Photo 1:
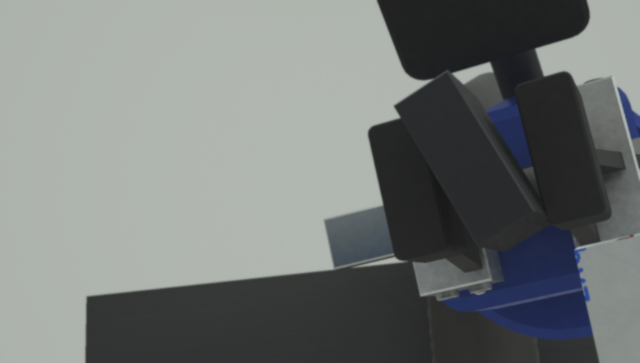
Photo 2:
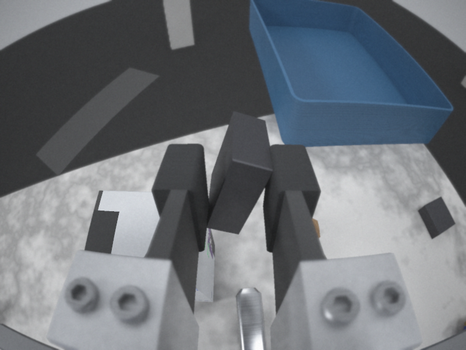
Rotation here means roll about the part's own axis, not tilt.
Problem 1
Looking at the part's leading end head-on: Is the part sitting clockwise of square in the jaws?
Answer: No
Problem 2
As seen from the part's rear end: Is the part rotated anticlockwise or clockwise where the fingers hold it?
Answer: Clockwise
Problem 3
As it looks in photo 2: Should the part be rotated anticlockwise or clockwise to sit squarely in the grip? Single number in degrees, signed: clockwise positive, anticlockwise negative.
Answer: -18
